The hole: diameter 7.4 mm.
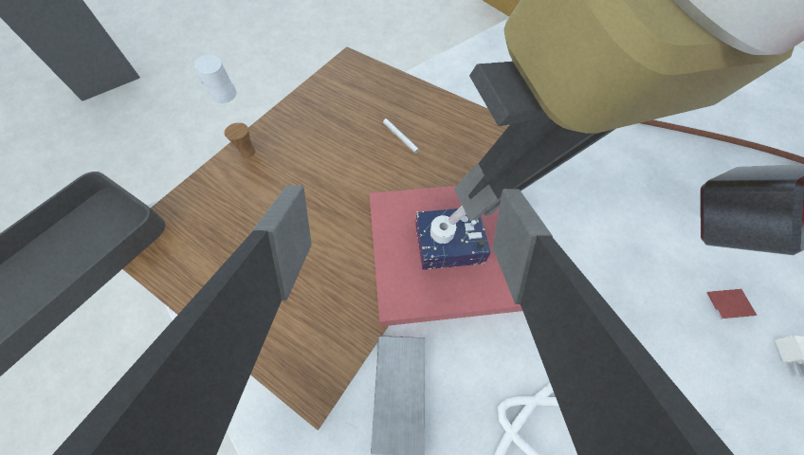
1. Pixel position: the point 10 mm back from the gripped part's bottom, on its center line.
(458, 215)
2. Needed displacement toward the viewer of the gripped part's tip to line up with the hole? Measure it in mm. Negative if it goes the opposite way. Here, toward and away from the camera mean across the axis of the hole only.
-6.0
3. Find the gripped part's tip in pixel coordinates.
(452, 220)
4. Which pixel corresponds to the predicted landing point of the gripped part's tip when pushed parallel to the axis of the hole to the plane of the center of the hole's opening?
(448, 234)
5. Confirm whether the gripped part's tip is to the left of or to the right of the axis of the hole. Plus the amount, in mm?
5.3 mm right
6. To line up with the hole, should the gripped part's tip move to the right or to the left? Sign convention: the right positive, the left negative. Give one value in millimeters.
-5.3
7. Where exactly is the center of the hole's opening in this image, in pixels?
(443, 226)
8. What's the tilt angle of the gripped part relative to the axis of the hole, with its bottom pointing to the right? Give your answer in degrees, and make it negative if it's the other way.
-19
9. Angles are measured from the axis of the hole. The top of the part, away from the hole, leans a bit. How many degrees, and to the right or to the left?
19° to the right
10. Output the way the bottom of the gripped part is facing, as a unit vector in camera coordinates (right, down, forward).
[-0.33, 0.39, 0.86]
